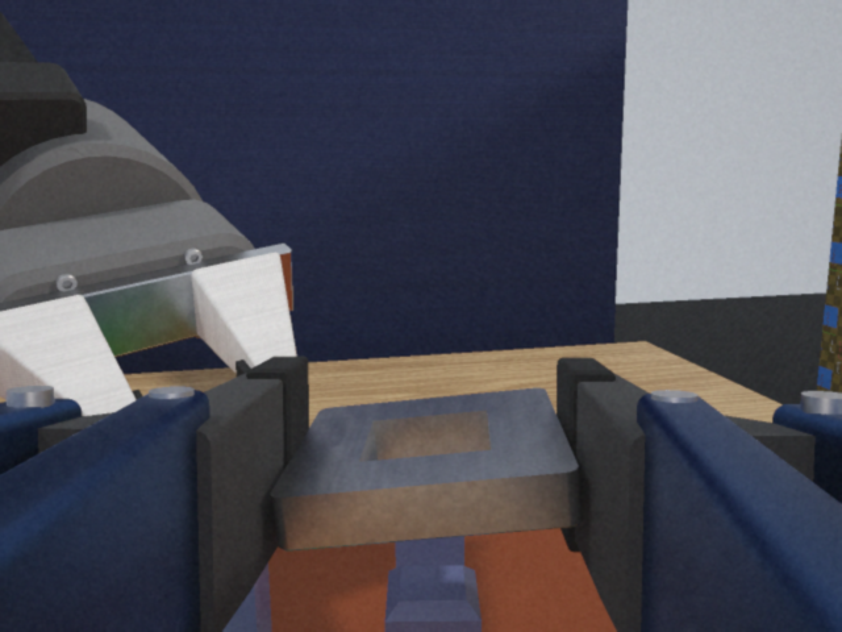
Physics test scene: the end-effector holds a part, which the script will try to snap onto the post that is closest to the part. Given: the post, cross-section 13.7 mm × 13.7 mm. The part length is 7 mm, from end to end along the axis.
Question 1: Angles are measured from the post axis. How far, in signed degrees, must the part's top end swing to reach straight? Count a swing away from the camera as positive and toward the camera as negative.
-2°
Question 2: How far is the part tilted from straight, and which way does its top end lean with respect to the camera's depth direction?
2 degrees, top end away from the camera
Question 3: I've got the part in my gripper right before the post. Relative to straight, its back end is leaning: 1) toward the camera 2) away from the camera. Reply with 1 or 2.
2
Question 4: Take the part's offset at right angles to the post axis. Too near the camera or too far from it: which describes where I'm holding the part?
Too far from it.
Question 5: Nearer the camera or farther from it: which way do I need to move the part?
Nearer the camera.
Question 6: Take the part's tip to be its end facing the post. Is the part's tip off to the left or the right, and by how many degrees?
The right, 6°
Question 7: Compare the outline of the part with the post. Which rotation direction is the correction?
Counterclockwise
